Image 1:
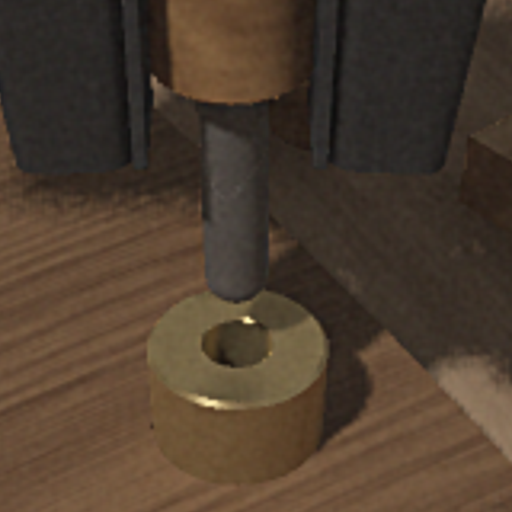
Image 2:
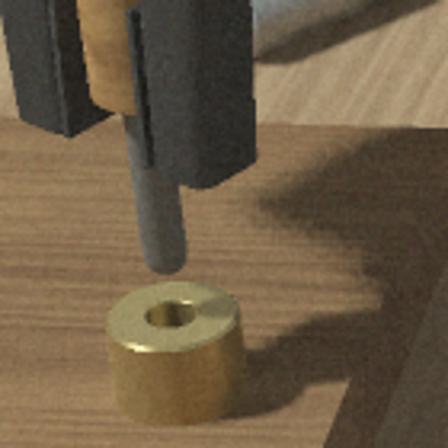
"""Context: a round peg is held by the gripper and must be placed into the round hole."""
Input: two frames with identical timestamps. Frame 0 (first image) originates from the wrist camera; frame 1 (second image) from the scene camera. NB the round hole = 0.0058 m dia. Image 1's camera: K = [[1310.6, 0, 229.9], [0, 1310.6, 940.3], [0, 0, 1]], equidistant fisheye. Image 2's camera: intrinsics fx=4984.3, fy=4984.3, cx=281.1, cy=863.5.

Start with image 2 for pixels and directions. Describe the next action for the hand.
It's lined up and straight, so push it straight in.
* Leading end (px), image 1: (237, 295)
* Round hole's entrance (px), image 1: (237, 342)
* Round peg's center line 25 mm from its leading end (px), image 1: (231, 31)
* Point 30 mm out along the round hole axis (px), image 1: (235, 32)
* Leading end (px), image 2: (167, 272)
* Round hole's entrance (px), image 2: (172, 314)
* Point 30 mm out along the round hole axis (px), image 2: (141, 68)
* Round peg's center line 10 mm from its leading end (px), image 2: (156, 191)
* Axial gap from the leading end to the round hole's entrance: 5.2 mm
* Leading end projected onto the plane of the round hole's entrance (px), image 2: (173, 313)
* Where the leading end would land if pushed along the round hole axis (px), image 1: (237, 340)
